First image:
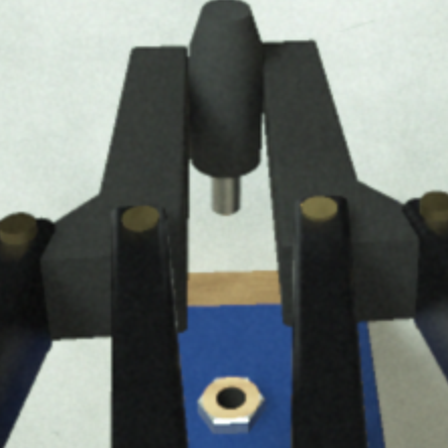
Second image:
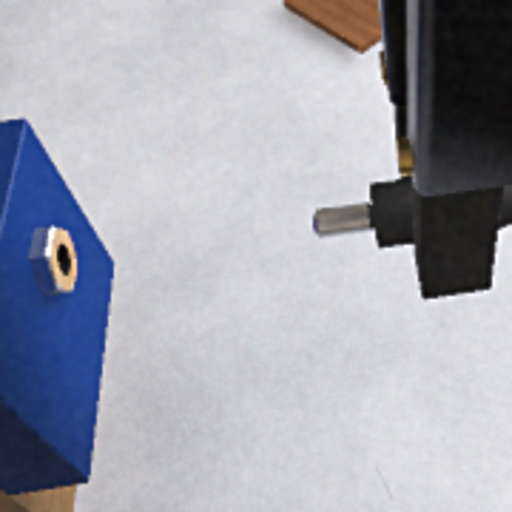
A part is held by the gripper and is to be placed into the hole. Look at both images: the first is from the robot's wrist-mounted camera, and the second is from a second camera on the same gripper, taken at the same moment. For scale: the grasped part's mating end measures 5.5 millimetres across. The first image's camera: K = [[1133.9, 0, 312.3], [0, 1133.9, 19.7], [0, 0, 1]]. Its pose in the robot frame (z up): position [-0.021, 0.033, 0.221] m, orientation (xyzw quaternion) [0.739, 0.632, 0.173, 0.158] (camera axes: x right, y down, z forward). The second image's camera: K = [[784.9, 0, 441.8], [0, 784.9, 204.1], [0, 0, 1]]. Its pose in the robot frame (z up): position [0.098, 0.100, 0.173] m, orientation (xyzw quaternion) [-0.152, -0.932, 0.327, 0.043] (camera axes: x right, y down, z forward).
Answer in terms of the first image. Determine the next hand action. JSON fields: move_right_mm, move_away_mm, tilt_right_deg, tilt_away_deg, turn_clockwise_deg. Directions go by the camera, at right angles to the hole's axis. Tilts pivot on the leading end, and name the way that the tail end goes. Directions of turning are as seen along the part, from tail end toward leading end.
{"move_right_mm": 0.0, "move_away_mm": 0.0, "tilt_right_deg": -1, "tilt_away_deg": 2, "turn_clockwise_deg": 0}
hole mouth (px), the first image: [231, 398]
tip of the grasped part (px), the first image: [225, 209]
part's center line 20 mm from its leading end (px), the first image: [226, 112]
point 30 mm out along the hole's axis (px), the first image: [227, 275]
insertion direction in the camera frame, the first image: [-0.01, 0.89, 0.45]
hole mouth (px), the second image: [63, 259]
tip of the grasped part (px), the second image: [314, 224]
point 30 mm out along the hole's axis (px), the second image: [234, 235]
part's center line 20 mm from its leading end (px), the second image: [422, 209]
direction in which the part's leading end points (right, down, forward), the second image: [-0.99, 0.14, -0.05]
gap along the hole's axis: 44.5 mm
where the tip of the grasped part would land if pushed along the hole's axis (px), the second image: [64, 259]
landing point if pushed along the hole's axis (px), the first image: [231, 398]
